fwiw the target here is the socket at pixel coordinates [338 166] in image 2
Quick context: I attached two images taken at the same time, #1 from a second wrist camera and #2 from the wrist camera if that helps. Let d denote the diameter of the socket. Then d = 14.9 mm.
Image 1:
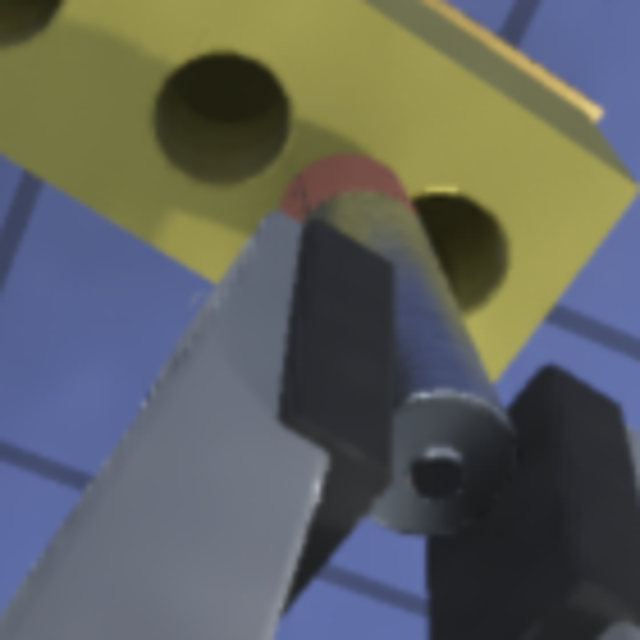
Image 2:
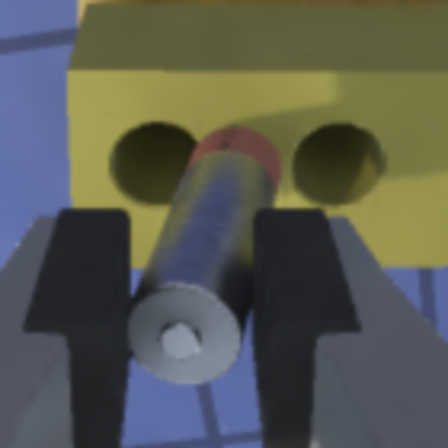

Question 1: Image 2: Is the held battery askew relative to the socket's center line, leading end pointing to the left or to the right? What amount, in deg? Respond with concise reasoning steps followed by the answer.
Leading end at (237, 167)
50 mm back along its center line: (181, 337)
If it were straight, that would be at (250, 353)
The difference has a component of 65.0 px to the left
At about 8.5 px/mm, that's 65.0 / 8.5 = 7.6 mm
Its tail end leans asin(7.6 / 50) = 9° that way, so its leading end points to the right
Answer: Right, 9°
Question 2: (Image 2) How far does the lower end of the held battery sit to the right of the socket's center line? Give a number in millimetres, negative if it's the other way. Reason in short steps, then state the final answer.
Leading end at (237, 167), socket at (338, 166)
Gap along the axis ≈ 2.2 mm
Pushed straight in, it lands at (236, 161)
Its miss has a component of 99.3 px to the left
Scale that way ≈ 6.29 px/mm
Offset = 99.3 / 6.29 = 15.8 mm
Answer: -15.8
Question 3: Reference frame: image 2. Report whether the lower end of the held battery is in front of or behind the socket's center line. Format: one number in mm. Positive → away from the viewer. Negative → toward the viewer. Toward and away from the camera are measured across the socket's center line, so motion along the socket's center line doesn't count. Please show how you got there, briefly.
Image 2: leading end at (237, 167), socket at (338, 166)
Image 1: leading end at (343, 212), socket at (221, 120)
Let g be the gap along the axis, d the offset away from image 2's camera, and s the offset to the right in image 2
s ≈ -15.8 mm
In image 2 it looks -3.9 mm out along the axis: 0.46 g + 0.89 d + 0.08 s = -3.9
In image 1 it looks 8.0 mm out along the axis: 0.26 g - 0.94 d - 0.23 s = 8.0
Solving: g = 2.1 mm, d = -4.1 mm
Answer: -4.1
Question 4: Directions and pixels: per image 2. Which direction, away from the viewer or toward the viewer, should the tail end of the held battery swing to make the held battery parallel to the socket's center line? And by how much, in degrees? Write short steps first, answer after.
Leading end at (237, 167)
50 mm back along its center line: (181, 337)
If it were straight, that would be at (250, 353)
The difference has a component of 23.1 px toward the viewer
At about 6.89 px/mm, that's 23.1 / 6.89 = 3.4 mm
Its tail end leans asin(3.4 / 50) = 4° that way, so its leading end points away from the viewer
Answer: Away, 4°
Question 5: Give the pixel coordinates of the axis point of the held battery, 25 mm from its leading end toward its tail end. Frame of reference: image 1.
(382, 322)
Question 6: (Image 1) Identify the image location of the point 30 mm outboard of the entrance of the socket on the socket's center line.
(210, 205)
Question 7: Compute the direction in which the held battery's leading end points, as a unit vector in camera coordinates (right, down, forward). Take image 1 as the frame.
[-0.19, -0.50, 0.85]
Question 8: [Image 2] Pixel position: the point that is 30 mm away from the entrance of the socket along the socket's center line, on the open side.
(362, 263)
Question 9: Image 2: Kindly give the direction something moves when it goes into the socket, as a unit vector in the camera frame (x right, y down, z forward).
[0.00, -0.31, 0.95]
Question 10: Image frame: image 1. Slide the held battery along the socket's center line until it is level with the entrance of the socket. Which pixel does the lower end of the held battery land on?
(342, 206)
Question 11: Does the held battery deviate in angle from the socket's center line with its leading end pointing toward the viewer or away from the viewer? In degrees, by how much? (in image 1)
Toward, 7°
